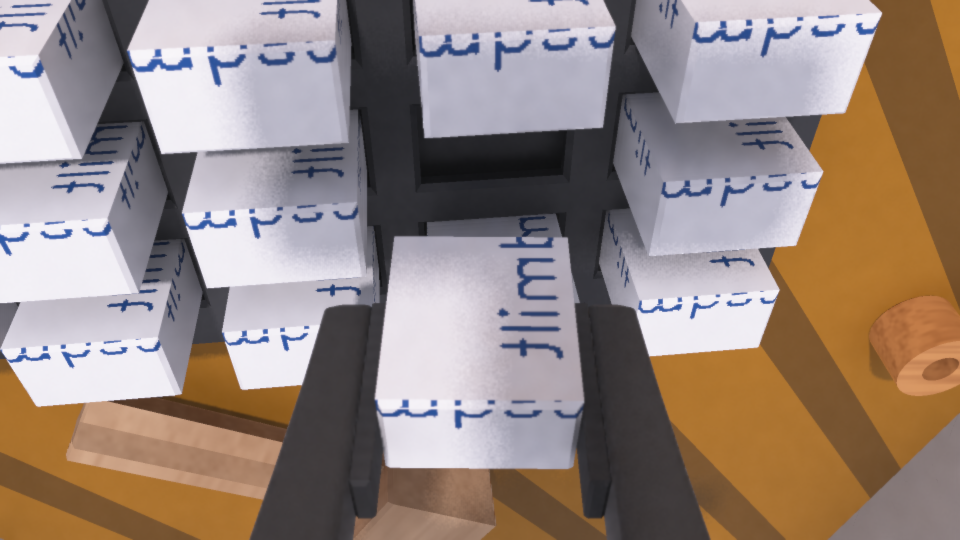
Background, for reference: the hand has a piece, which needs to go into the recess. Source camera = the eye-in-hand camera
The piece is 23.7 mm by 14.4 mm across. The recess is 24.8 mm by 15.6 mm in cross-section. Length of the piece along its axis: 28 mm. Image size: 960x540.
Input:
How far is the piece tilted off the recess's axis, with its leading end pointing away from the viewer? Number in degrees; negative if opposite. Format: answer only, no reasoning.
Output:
-1
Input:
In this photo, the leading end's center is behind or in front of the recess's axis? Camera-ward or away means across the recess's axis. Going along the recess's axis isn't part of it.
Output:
Behind
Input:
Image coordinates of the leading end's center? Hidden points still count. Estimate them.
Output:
(480, 269)
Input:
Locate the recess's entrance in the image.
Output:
(493, 145)
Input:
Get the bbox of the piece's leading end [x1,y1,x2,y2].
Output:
[400, 236, 561, 300]
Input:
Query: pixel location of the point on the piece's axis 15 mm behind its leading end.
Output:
(480, 351)
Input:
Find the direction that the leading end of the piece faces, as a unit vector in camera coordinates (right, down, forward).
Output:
[0.01, -0.72, 0.70]
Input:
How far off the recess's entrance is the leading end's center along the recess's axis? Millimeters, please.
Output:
27 mm
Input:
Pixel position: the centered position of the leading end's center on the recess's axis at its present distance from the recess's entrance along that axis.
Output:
(515, 253)
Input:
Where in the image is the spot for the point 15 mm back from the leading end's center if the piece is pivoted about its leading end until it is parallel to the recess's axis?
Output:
(492, 348)
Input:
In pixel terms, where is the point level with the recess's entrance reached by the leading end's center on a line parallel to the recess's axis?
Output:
(464, 160)
